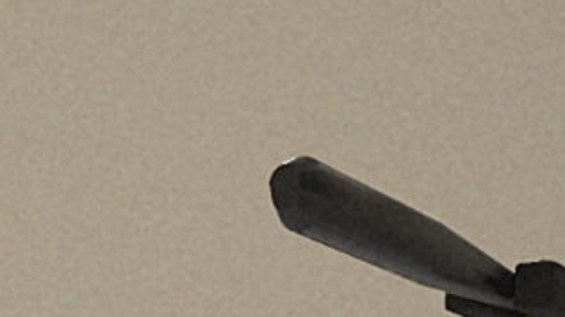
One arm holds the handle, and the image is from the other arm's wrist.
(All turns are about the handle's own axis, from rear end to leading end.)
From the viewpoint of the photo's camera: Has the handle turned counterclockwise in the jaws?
yes

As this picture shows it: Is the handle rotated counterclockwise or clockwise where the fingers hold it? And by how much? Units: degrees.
counterclockwise, 17°

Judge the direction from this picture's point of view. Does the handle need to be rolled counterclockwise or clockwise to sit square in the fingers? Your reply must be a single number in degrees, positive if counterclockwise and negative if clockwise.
-17

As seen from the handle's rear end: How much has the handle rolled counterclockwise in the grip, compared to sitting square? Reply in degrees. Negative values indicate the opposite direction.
-17
